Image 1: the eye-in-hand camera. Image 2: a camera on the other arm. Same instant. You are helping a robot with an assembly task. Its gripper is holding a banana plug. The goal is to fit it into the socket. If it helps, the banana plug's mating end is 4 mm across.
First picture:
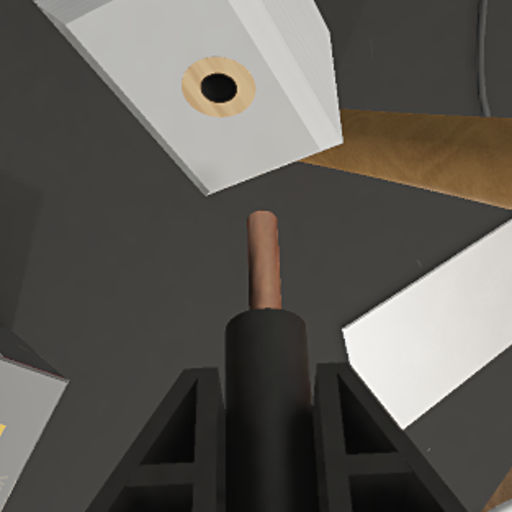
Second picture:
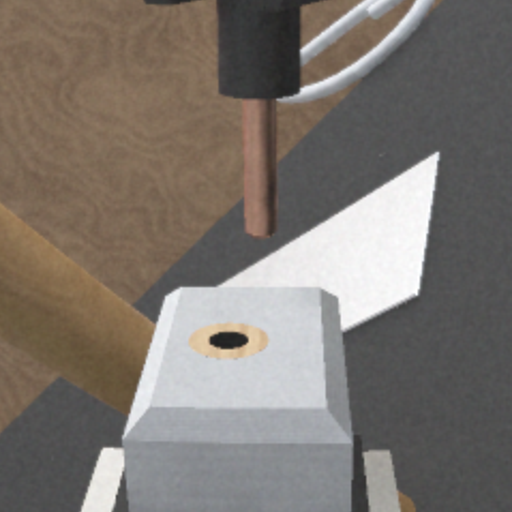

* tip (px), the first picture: x=262, y=217
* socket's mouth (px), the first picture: x=218, y=88
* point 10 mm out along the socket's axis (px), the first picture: x=218, y=147
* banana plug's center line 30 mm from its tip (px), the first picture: x=269, y=421
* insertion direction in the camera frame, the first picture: [-0.07, -0.85, 0.52]
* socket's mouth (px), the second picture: x=228, y=340
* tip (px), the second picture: x=261, y=234
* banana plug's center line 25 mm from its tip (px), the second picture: x=259, y=31
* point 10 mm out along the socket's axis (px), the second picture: x=226, y=255
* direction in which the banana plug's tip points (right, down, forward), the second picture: [0.00, 0.97, 0.23]
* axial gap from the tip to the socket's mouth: 6.3 mm
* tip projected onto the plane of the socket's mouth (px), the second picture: x=261, y=282
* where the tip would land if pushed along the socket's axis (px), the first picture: x=260, y=182

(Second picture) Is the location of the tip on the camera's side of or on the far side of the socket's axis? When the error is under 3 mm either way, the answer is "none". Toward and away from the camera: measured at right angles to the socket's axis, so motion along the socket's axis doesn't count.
far side

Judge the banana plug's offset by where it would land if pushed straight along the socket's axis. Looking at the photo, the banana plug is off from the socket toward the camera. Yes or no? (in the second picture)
No
